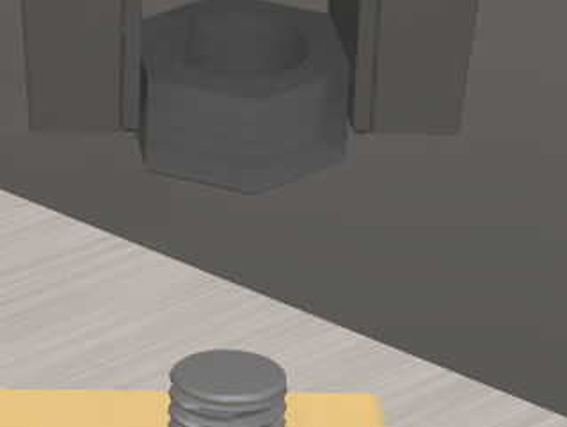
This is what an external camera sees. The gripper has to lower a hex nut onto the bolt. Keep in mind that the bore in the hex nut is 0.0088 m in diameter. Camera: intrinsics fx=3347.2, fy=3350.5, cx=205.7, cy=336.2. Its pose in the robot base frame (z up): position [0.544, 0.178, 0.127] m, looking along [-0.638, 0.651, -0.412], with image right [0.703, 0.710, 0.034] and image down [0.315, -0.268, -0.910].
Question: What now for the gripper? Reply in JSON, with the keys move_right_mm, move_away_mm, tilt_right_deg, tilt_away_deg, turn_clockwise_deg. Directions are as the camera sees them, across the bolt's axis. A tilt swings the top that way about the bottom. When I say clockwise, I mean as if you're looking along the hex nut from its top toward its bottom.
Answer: {"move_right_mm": 0.1, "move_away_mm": 0.0, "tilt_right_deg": 0, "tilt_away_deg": 8, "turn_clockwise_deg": 0}

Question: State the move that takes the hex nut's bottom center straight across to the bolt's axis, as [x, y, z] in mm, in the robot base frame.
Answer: [0.1, 0.1, 0.0]

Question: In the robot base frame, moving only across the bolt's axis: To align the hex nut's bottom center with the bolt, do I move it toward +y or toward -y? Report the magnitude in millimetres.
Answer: 0.1 mm +y

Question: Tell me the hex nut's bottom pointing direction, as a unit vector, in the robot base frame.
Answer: [-0.10, 0.11, -0.99]

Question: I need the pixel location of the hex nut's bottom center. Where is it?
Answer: (236, 139)

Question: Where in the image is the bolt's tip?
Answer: (228, 372)

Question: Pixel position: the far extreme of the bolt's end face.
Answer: (229, 348)

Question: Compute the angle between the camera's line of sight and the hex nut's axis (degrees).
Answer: 60.8

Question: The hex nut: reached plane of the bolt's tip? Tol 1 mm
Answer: No

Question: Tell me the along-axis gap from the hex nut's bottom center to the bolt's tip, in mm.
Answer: 16.4

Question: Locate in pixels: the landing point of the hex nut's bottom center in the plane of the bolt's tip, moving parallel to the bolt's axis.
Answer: (227, 372)

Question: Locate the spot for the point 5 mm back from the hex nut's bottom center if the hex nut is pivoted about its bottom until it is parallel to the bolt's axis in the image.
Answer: (239, 66)

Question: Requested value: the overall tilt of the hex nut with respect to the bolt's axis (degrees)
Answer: 8.3
